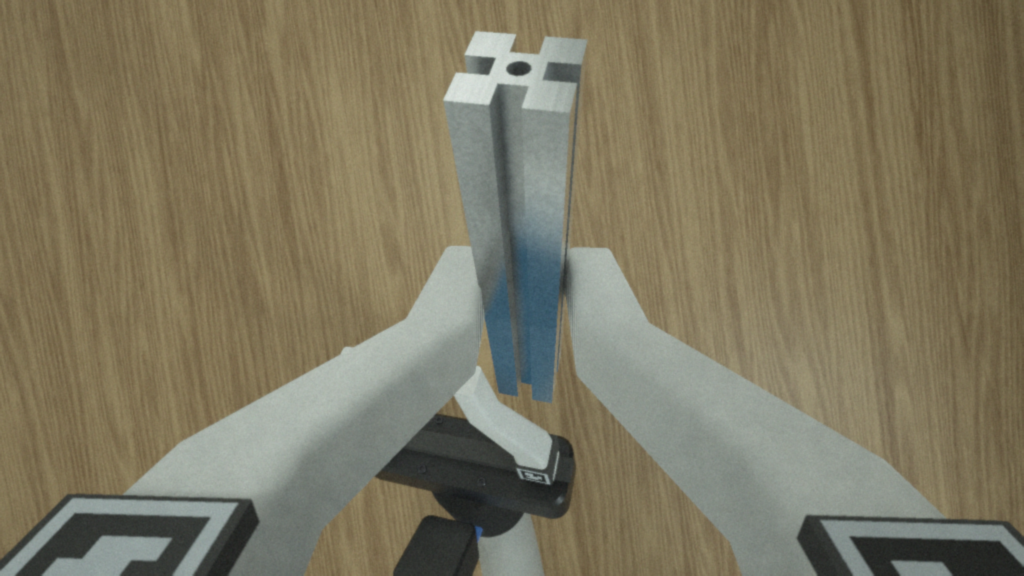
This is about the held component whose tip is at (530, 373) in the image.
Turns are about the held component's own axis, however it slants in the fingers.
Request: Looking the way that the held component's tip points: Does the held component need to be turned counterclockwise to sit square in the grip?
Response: Yes

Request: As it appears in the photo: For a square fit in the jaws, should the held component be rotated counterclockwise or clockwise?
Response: Counterclockwise

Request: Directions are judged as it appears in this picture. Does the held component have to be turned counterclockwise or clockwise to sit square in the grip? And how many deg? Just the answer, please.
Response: 11 degrees counterclockwise
